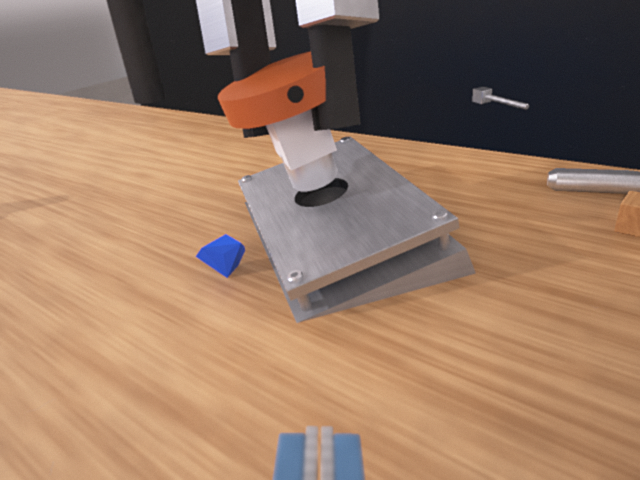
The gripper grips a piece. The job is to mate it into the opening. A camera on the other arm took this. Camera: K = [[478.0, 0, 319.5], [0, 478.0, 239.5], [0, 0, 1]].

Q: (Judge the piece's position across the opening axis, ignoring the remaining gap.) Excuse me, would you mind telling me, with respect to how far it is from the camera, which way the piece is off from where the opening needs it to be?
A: Too near the camera
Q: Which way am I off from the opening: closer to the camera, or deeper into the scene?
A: Closer to the camera.
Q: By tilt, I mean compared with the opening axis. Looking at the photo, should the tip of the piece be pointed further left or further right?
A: It should be pointed further left.
